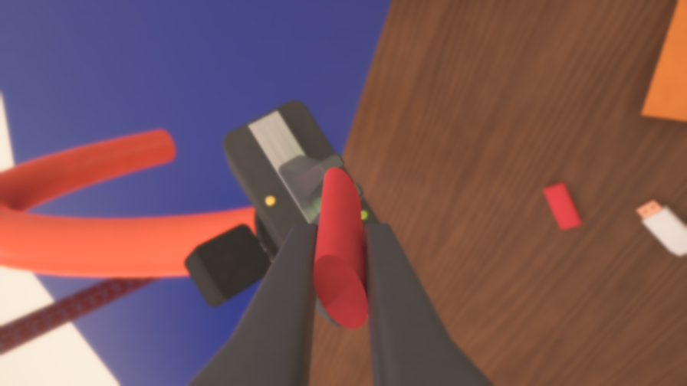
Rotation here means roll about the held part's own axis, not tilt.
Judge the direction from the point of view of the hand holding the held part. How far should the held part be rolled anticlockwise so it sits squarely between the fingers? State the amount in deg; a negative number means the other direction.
-19
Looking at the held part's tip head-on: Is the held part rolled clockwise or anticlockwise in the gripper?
clockwise
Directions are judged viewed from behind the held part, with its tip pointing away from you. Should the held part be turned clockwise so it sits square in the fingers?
yes
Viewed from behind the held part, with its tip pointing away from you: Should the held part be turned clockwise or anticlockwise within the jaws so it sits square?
clockwise
